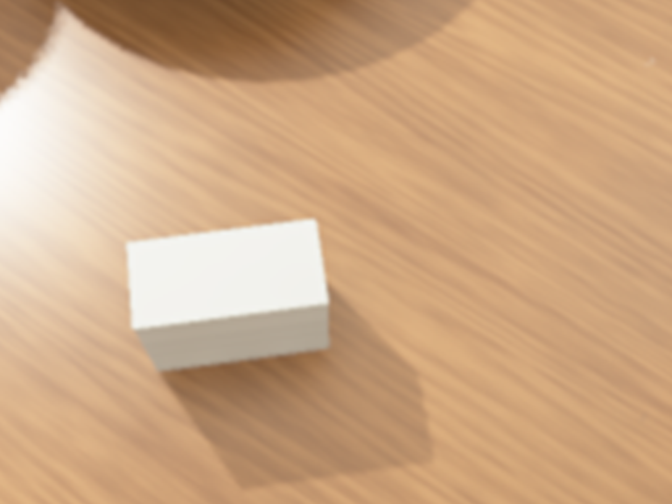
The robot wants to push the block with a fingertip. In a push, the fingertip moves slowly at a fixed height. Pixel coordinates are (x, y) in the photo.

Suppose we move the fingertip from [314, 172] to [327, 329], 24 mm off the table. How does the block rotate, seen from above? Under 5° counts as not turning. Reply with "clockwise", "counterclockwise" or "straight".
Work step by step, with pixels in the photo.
In the photo, it goes mostly down.
The center of mass is at [233, 298]. Projected to the push's height, it's at [229, 285].
The push's line passes right of the center of mass.
Pushing down, right of the center of mass, turns it clockwise.
Answer: clockwise
